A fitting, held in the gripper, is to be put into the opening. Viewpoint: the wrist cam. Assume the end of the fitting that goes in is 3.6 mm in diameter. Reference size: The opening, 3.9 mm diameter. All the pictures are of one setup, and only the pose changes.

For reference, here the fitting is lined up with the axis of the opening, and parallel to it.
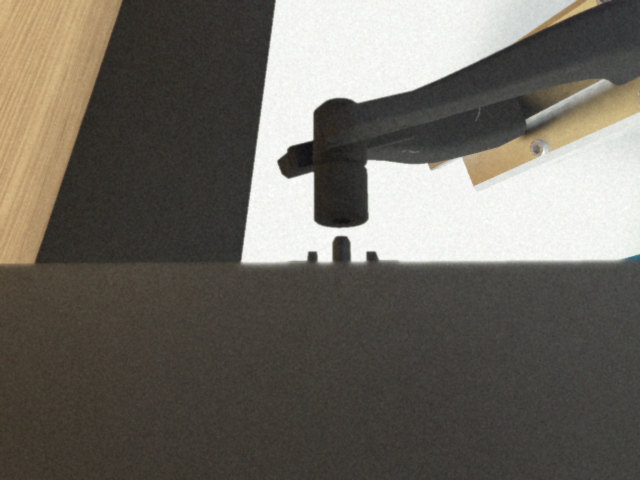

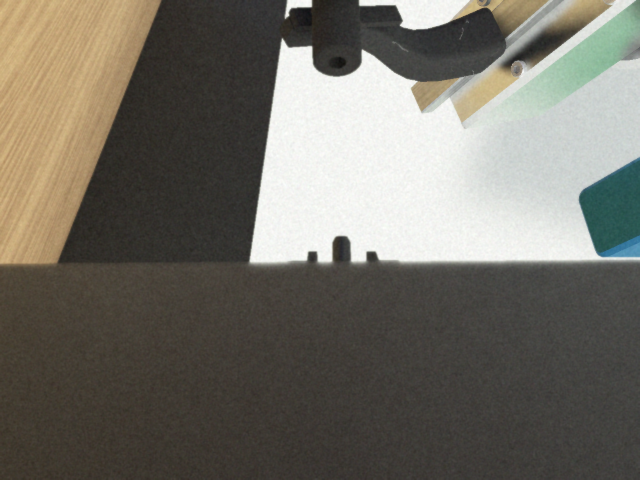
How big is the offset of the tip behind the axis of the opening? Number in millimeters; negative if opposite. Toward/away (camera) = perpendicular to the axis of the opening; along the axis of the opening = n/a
1.1

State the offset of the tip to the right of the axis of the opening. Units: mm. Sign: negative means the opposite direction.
-0.2

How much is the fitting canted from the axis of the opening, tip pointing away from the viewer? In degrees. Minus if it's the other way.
-8

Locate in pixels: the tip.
(341, 237)

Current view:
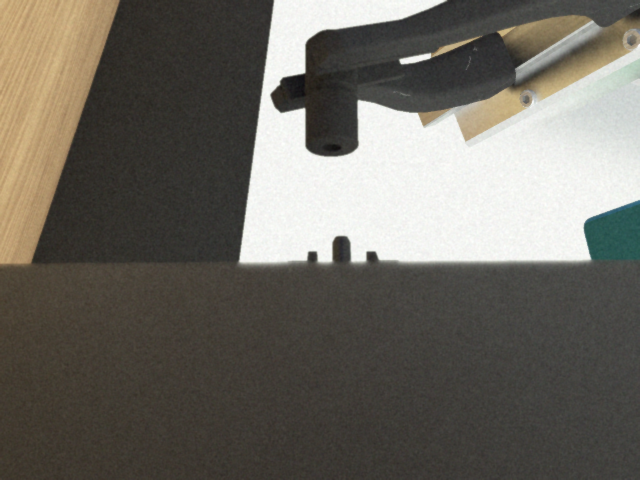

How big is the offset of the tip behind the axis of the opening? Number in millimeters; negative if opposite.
0.1

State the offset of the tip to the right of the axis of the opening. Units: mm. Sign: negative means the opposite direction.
1.6

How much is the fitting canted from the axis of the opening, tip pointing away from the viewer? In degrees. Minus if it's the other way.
0

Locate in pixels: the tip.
(341, 237)
